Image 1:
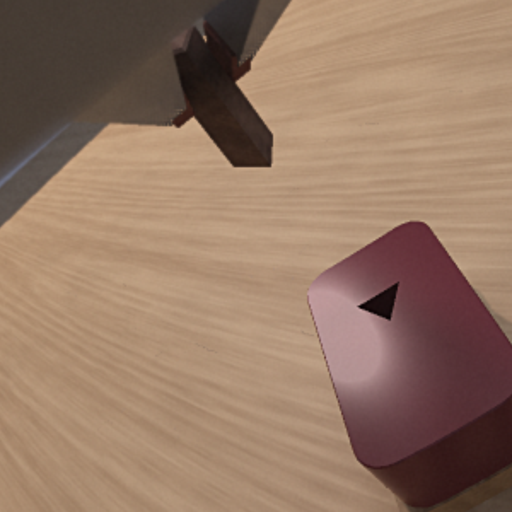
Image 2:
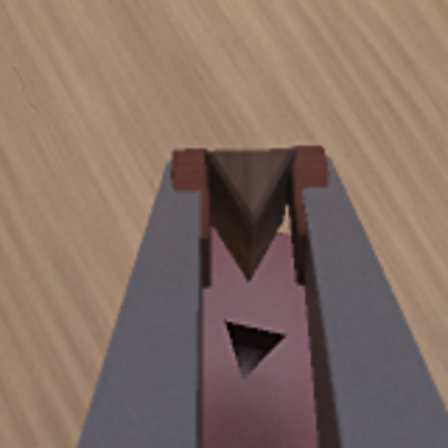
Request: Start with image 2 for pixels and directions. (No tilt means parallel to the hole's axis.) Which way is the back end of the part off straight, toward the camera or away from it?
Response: Toward the camera, by 7.1°.
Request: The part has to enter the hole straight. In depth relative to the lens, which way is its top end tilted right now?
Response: Toward the lens
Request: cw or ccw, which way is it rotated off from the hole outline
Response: ccw
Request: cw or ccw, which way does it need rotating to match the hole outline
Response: cw
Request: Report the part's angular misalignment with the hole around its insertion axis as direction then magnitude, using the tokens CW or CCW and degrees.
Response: CCW 14.8
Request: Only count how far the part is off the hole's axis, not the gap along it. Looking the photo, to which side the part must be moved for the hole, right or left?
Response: Right
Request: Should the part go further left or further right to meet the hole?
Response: right
